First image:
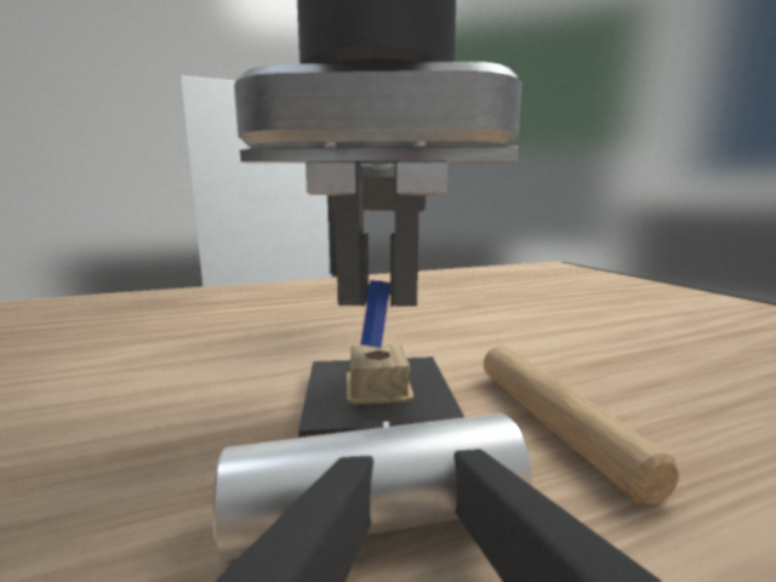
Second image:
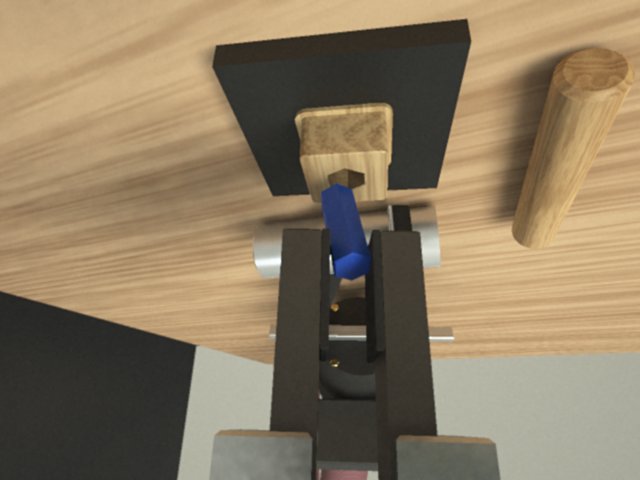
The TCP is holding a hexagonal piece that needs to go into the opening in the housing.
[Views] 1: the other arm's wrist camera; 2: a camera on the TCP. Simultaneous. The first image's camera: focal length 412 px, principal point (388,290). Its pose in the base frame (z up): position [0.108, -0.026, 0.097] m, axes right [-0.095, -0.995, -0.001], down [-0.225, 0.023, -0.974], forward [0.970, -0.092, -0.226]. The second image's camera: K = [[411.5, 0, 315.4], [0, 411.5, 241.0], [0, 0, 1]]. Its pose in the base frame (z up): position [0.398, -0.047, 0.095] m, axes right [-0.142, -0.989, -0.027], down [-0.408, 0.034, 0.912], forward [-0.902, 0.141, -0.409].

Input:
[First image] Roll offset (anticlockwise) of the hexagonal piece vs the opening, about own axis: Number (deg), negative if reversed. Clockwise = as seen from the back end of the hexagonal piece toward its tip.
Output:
-7.7
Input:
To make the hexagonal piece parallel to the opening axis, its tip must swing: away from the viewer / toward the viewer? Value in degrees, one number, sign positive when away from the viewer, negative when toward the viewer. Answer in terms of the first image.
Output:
+20.7
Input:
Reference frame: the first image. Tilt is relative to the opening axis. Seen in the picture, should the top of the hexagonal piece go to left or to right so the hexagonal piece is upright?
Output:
left
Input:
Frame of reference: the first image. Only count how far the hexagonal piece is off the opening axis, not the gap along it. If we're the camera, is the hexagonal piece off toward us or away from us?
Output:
toward us
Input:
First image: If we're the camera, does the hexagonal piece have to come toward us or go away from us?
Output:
away from us
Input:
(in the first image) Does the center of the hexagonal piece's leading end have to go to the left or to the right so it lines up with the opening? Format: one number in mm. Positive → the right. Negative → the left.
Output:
+3
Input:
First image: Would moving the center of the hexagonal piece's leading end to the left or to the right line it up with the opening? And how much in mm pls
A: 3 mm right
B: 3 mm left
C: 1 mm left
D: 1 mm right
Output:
A
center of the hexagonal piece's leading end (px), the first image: (370,346)
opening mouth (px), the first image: (377,354)
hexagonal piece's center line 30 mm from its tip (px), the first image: (380,282)
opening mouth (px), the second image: (346,180)
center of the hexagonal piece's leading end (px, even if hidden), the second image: (336,196)
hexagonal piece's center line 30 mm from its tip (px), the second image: (352,267)
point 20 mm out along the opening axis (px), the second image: (346,237)
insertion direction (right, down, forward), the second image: [0.03, -0.91, 0.41]
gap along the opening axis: 5 mm
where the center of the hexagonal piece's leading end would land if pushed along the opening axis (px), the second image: (336,183)
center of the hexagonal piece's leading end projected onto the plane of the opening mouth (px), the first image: (371,356)
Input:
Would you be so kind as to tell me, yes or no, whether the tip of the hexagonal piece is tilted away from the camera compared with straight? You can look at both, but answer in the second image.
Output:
Yes
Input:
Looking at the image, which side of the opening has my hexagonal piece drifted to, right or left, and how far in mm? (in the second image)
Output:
Left, 3 mm
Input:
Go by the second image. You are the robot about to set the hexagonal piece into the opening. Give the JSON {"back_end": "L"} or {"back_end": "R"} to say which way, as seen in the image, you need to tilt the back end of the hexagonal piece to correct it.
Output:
{"back_end": "L"}
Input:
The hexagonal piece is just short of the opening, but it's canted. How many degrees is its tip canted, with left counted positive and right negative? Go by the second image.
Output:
+8.6°
